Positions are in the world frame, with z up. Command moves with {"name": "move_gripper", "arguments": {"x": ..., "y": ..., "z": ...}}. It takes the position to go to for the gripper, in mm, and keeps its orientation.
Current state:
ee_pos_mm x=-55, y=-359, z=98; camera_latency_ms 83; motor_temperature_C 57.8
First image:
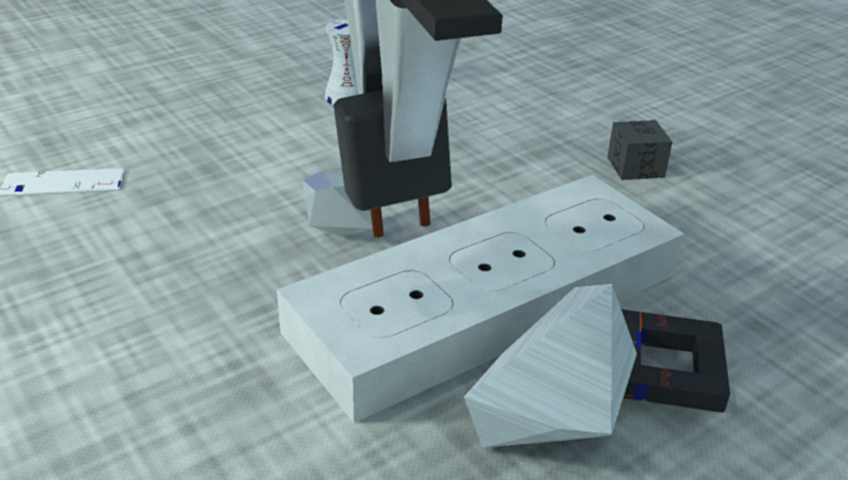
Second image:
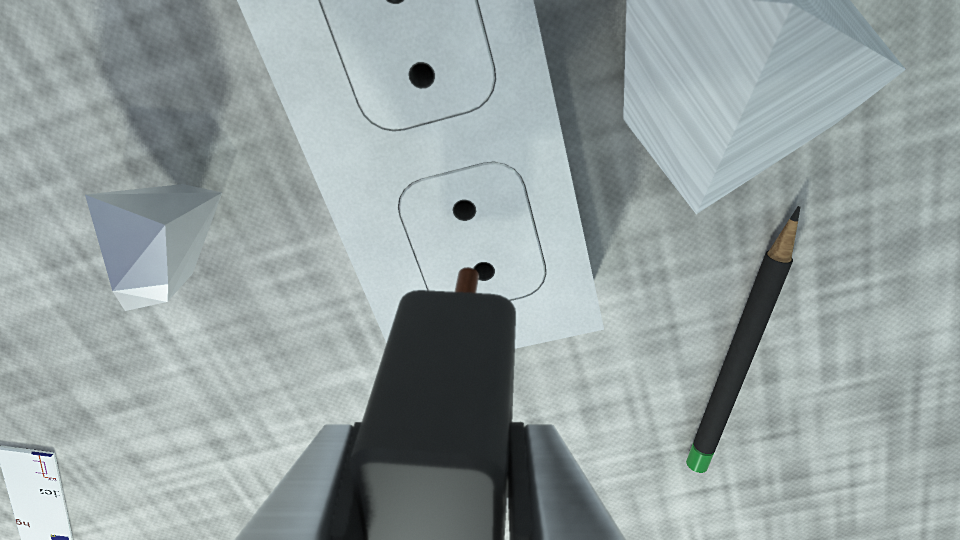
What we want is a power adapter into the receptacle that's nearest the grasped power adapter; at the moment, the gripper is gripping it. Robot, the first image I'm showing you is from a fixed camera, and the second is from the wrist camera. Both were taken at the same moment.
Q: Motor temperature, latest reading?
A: 57.8 C
